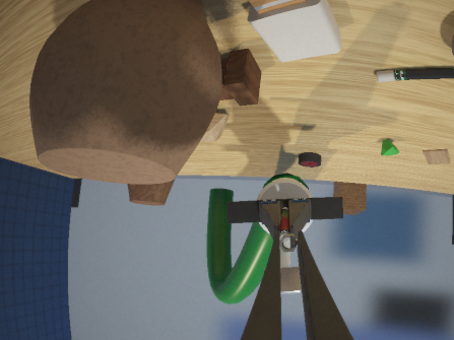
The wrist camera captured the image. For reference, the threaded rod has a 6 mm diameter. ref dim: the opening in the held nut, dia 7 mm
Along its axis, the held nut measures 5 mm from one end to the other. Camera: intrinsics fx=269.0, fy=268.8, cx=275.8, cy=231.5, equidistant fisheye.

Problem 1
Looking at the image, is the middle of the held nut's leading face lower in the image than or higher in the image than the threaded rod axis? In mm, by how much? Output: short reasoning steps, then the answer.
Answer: Leading end at (288, 242), threaded rod at (284, 238)
Gap along the axis ≈ 3.9 mm
Pushed straight on, it lands at (288, 240)
Its miss has a component of 2.1 px toward the bottom of the picture
Scale that way ≈ 1.61 px/mm
Offset = 2.1 / 1.61 = 1.3 mm
Answer: 1.3 mm lower

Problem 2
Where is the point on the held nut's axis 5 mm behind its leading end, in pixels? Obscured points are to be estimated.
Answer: (288, 243)

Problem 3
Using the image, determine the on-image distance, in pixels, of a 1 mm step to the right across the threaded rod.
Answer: 1.7

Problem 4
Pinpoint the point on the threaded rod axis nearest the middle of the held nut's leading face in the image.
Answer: (284, 239)

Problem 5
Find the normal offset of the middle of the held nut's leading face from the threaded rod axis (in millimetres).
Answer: 3.0
